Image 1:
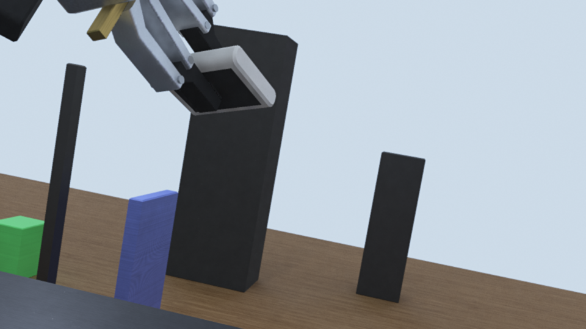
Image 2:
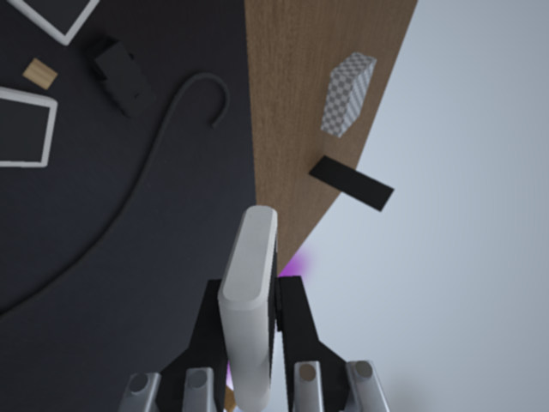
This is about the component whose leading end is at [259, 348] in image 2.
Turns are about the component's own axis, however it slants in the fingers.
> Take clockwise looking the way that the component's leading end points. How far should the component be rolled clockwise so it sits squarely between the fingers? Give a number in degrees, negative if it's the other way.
-8

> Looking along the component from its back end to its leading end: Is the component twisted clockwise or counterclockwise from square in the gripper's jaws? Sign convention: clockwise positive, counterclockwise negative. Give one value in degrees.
8
